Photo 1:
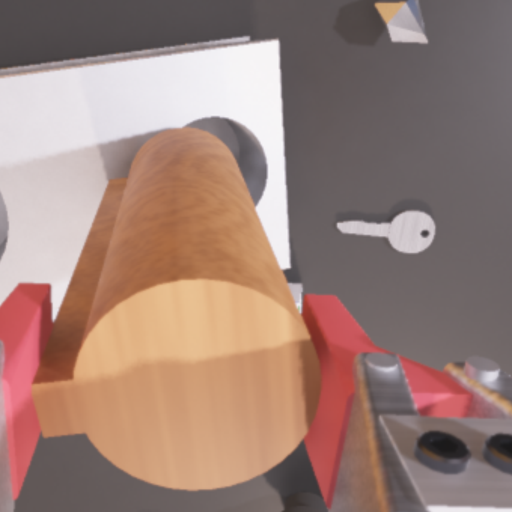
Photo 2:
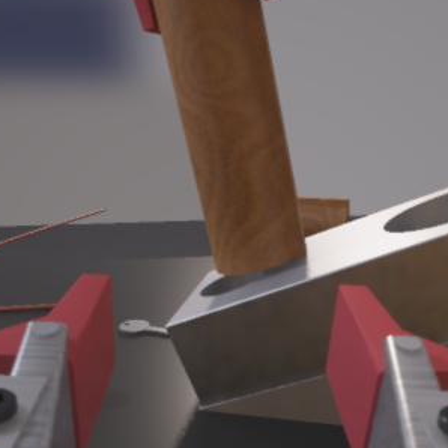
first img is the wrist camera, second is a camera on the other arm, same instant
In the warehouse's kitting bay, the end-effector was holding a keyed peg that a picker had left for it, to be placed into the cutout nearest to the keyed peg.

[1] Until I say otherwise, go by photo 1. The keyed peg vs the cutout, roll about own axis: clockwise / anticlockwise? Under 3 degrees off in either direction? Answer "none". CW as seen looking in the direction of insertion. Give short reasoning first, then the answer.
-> Across its tip, its midline runs from (120, 192) to (248, 176)
Matched to the cutout, that would run from (120, 192) to (248, 176)
So it's rolled about 0°
Answer: none
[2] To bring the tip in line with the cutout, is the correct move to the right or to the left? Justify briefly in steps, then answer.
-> Tip at (184, 184), cutout at (212, 176)
Gap along the axis ≈ 4.8 mm
Pushed straight in, it lands at (182, 182)
Its miss has a component of 30.8 px to the left
Scale that way ≈ 2.57 px/mm
Offset = 30.8 / 2.57 = 12.0 mm
Answer: right
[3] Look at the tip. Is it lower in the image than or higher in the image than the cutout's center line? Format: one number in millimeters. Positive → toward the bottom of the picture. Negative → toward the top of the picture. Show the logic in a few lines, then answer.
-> Tip at (184, 184), cutout at (212, 176)
Gap along the axis ≈ 4.8 mm
Pushed straight in, it lands at (182, 182)
Its miss has a component of 5.2 px toward the bottom of the picture
Scale that way ≈ 2.63 px/mm
Offset = 5.2 / 2.63 = 2.0 mm
Answer: 2.0
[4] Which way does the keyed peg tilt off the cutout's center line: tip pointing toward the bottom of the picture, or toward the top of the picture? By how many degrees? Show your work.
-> Tip at (184, 184)
50 mm back along its center line: (186, 225)
If it were straight, that would be at (213, 216)
The difference has a component of 8.8 px toward the bottom of the picture
At about 3.26 px/mm, that's 8.8 / 3.26 = 2.7 mm
Its rear end leans asin(2.7 / 50) = 3° that way, so its tip points toward the top of the picture
Answer: 3 degrees up
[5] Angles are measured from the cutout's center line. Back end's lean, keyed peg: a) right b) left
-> b
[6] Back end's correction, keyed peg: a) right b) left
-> a
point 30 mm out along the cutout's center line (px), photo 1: (232, 191)
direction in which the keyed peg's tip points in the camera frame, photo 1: [-0.01, -0.44, 0.90]
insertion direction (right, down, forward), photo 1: [-0.17, -0.39, 0.91]
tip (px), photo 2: (255, 262)
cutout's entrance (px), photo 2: (237, 278)
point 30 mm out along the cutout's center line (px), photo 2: (216, 226)
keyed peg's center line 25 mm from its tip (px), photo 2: (245, 216)
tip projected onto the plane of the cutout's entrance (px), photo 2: (258, 271)
